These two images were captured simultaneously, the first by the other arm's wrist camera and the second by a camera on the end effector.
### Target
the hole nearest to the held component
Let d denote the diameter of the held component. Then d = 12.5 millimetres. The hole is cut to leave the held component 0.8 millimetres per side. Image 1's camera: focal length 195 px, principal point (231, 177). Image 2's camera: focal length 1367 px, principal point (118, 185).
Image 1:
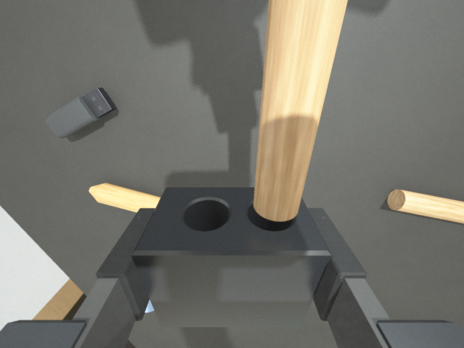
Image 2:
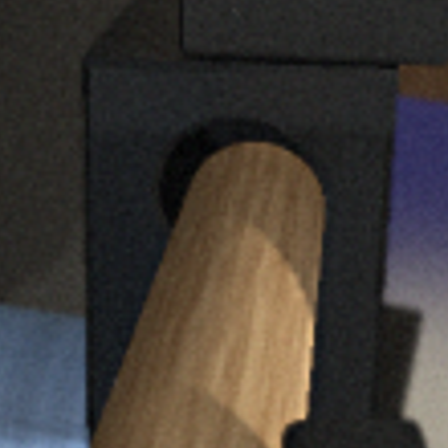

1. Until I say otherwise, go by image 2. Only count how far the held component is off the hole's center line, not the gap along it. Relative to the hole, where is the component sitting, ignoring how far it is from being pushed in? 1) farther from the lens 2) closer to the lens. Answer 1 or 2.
2
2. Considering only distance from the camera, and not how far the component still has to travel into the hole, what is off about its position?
It is too close to the camera
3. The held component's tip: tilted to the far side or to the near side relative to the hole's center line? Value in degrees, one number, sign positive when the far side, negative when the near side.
0.0
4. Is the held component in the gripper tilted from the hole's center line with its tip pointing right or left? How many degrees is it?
0.0°
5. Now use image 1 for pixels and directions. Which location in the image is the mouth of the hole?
(270, 212)
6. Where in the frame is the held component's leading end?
(275, 205)
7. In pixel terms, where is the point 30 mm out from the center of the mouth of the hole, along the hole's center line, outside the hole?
(284, 113)
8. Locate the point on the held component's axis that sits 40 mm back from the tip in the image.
(301, 32)
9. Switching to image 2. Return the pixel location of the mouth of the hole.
(231, 194)
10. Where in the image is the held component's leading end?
(255, 208)
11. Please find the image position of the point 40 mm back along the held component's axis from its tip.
(207, 415)
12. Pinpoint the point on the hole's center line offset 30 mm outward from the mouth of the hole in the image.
(194, 324)
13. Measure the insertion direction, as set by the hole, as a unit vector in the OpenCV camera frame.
[0.17, -0.32, 0.93]
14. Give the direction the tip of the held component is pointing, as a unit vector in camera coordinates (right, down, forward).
[0.17, -0.32, 0.93]
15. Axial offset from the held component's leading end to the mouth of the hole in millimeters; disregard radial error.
5 mm
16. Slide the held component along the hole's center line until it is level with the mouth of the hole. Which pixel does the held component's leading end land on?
(259, 191)
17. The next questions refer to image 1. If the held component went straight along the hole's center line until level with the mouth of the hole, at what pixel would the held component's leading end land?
(273, 218)
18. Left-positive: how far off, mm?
-1 mm
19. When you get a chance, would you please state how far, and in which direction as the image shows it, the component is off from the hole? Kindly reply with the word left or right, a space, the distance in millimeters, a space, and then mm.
right 1 mm
